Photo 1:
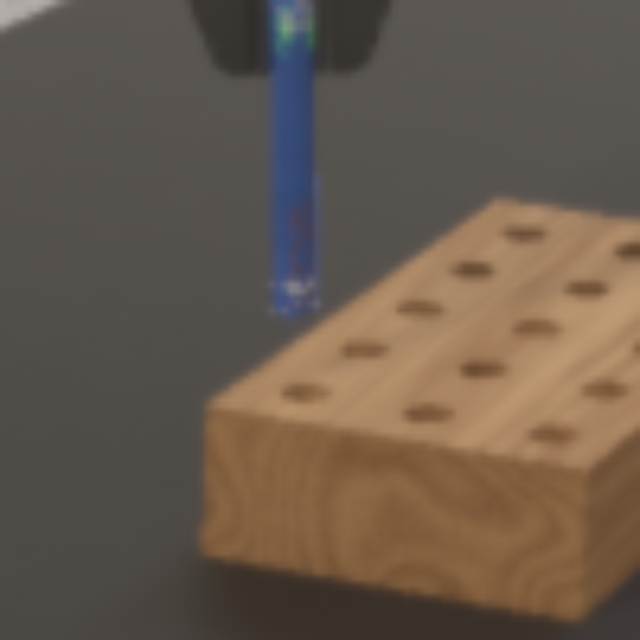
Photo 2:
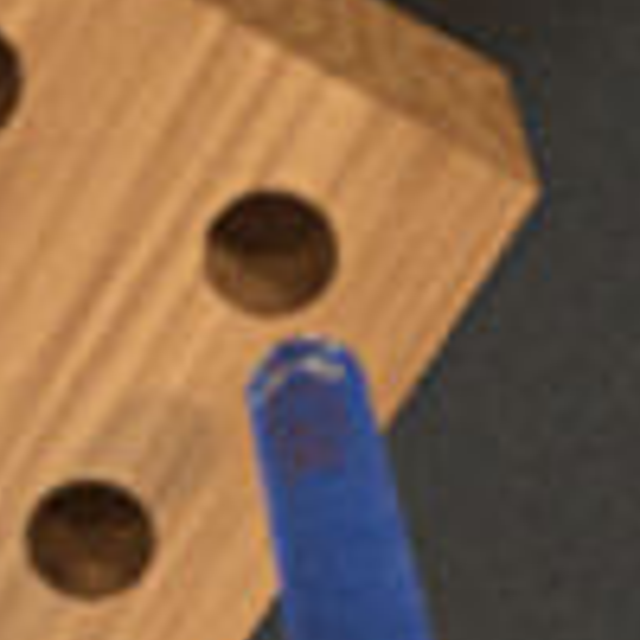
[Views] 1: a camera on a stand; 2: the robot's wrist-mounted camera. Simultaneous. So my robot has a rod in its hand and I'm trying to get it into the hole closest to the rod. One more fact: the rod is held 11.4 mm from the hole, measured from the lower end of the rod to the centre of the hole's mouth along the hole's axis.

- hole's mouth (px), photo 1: (305, 393)
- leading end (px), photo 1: (295, 308)
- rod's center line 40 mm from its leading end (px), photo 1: (291, 36)
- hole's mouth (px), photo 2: (269, 254)
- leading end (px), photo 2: (307, 391)
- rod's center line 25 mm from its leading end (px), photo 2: (351, 604)
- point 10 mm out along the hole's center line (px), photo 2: (274, 320)
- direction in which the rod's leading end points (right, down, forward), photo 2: [0.02, -0.37, 0.93]
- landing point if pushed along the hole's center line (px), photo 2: (300, 312)
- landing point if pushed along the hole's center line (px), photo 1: (292, 385)

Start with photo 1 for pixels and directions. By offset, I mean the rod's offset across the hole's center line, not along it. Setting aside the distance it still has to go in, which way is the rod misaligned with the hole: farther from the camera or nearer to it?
Farther

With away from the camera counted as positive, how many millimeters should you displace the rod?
-3.1 mm

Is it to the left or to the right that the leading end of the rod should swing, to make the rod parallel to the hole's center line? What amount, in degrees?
left, 3 degrees
